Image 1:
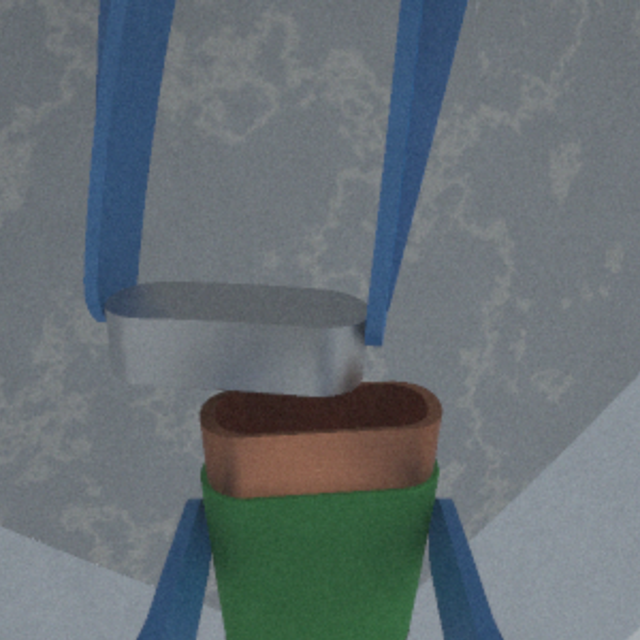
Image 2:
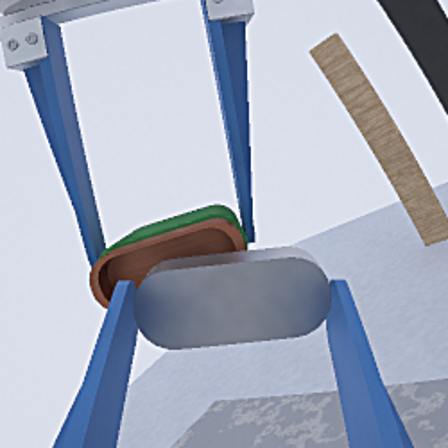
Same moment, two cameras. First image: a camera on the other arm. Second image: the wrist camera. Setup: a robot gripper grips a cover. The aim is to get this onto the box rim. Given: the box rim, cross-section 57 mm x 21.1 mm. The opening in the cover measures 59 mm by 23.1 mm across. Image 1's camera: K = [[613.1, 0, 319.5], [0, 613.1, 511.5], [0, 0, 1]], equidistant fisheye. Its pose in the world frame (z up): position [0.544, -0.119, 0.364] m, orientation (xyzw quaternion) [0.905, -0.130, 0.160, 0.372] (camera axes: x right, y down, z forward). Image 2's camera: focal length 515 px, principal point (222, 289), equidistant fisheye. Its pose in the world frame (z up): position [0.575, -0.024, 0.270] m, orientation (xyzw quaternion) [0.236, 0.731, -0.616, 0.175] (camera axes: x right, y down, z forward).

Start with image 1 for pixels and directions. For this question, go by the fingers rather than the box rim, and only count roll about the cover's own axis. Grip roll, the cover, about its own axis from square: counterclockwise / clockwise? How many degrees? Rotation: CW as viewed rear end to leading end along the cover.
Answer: 6° counterclockwise
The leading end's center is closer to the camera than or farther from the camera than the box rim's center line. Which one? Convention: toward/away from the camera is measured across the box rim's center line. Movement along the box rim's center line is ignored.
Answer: farther
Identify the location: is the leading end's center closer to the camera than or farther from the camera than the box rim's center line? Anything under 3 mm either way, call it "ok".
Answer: farther
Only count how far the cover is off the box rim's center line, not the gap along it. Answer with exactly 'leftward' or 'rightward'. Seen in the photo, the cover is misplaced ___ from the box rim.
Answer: leftward
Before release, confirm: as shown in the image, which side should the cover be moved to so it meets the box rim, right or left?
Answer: Right
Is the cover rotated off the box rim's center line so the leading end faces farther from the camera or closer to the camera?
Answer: closer
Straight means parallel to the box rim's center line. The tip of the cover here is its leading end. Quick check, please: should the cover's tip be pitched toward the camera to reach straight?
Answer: No
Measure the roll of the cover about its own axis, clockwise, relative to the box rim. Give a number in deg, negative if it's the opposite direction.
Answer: +10
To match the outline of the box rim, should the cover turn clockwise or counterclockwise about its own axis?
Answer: counterclockwise
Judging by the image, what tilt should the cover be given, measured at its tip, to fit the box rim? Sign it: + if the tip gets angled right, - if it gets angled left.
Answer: 3°
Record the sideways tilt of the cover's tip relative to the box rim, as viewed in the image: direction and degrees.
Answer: Left, 3°
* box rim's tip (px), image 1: (322, 406)
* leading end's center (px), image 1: (235, 366)
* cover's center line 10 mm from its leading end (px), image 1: (235, 328)
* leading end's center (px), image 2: (232, 289)
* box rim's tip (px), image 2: (166, 267)
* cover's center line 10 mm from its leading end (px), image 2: (232, 298)
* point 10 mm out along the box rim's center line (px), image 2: (163, 273)
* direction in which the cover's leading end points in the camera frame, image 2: [0.03, -0.28, 0.96]
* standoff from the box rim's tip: 4.8 mm
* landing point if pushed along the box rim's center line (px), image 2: (231, 286)
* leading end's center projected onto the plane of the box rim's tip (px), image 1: (236, 382)
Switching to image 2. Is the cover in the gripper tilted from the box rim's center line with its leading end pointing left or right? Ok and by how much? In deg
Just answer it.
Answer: 2° right
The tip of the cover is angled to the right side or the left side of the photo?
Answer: It is angled to the right side.
